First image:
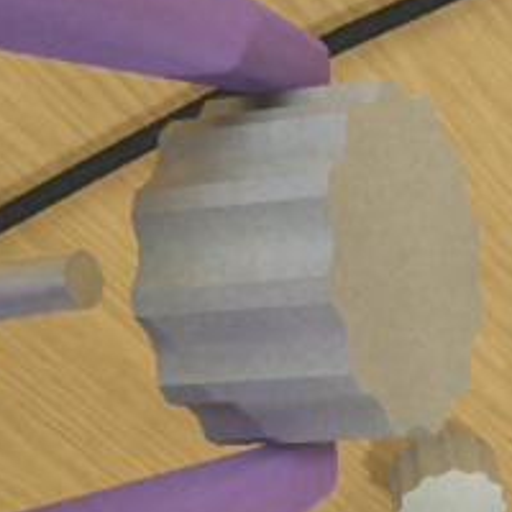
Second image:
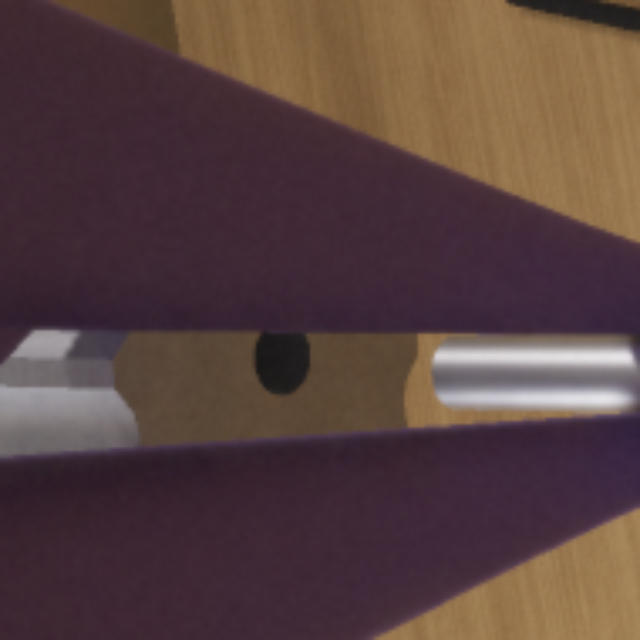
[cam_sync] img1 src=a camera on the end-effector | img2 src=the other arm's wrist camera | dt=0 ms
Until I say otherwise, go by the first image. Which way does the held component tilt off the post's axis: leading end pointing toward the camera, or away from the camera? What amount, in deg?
Away, 2°
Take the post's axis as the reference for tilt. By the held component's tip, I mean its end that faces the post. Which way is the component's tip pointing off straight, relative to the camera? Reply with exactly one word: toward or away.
away
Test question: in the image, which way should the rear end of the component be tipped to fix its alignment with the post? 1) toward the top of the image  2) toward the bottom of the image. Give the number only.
1
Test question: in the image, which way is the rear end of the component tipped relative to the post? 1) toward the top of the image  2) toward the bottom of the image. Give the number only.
2
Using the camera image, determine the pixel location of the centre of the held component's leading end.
[239, 273]
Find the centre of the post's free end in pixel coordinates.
[84, 279]
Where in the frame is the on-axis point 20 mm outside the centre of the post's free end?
[262, 253]
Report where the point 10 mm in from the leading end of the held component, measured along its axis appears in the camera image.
[330, 265]
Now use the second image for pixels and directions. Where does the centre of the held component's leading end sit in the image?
[283, 357]
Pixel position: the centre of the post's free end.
[458, 372]
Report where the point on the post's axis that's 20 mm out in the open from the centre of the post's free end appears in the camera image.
[269, 370]
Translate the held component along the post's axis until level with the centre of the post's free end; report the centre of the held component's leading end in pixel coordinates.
[448, 358]
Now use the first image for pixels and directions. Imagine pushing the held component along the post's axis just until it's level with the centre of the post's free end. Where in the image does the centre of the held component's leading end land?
[85, 295]
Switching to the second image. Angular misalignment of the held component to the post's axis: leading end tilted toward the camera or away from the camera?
Away
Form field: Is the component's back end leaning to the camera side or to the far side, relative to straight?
The back end leans 4° to the camera side.
